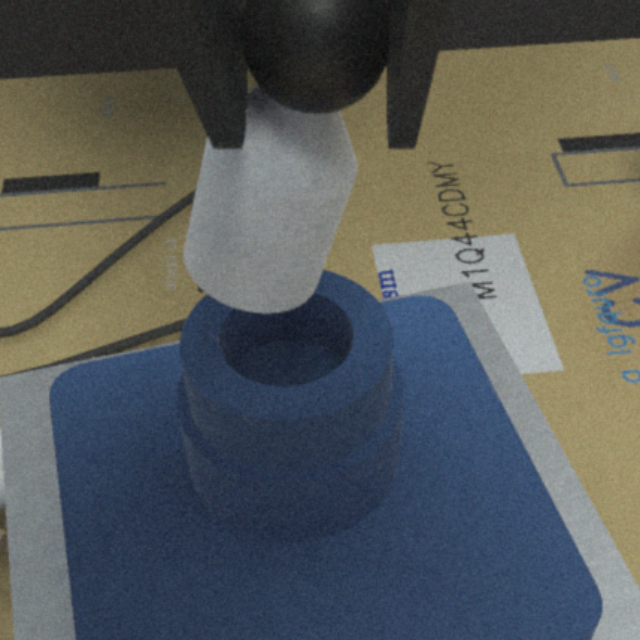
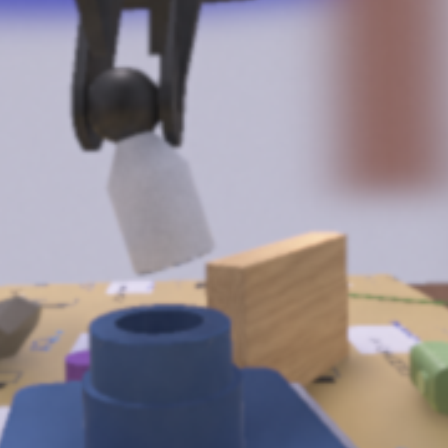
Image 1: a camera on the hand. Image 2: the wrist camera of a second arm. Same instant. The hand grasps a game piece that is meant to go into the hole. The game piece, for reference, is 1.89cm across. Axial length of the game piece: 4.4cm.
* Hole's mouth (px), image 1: [286, 335]
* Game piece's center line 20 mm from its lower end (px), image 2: [147, 174]
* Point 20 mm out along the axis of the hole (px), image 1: [279, 231]
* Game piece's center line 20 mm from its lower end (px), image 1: [284, 149]
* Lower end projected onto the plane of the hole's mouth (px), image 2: [178, 321]
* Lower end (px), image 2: [175, 260]
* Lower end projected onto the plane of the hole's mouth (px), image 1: [258, 333]
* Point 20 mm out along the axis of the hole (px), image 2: [155, 232]
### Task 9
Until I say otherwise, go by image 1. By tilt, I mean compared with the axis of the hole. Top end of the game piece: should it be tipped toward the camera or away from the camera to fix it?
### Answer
away
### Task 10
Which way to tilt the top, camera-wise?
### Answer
Away from the camera.
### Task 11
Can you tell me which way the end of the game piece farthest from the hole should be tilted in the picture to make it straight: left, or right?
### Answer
Left
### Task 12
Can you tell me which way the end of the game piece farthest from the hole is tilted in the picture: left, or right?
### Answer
Right
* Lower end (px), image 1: [251, 265]
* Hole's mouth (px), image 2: [159, 320]
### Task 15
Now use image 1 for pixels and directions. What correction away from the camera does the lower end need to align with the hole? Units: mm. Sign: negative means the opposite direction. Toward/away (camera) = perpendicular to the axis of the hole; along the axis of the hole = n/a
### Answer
-1
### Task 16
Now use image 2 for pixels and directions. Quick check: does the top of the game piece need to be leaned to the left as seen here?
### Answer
No.
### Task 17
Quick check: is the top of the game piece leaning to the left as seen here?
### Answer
Yes.
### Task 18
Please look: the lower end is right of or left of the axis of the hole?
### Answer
Right
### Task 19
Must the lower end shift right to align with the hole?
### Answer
No
